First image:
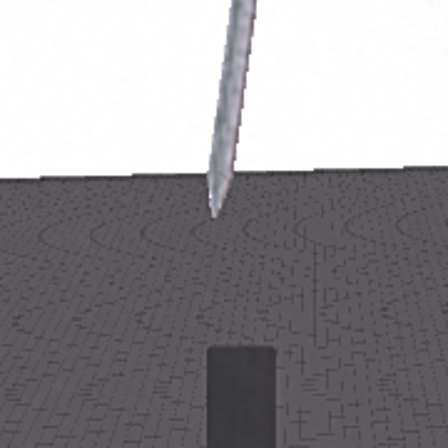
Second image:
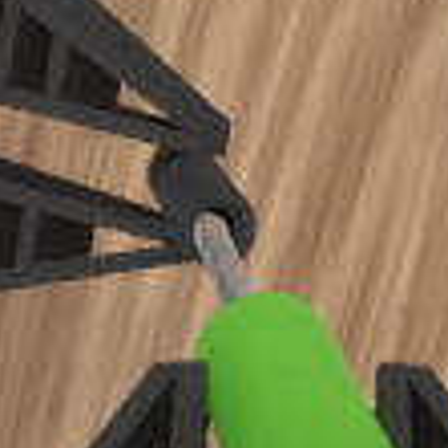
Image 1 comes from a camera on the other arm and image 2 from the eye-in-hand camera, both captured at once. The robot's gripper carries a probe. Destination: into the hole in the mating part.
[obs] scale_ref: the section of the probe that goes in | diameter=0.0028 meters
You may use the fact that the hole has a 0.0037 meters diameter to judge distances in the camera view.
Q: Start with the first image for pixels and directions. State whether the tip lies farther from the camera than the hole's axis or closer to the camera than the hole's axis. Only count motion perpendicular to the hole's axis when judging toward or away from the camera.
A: closer
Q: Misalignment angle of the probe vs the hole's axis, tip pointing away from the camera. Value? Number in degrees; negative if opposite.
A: -3
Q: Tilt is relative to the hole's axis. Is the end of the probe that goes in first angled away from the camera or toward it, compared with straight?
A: toward
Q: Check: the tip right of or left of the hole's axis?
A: left
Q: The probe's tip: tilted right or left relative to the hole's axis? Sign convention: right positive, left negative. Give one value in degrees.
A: -8
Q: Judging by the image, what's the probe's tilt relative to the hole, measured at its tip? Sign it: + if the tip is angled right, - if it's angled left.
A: -8°
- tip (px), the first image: (214, 217)
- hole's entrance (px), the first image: (241, 346)
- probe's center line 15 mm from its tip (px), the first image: (234, 70)
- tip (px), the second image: (202, 214)
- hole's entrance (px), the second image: (217, 228)
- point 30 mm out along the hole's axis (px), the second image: (259, 293)
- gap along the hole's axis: 13.0 mm
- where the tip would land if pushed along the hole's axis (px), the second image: (187, 191)
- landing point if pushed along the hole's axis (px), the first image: (214, 345)
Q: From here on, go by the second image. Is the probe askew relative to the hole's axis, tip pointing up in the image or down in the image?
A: up
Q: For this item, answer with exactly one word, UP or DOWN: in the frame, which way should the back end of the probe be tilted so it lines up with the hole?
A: UP
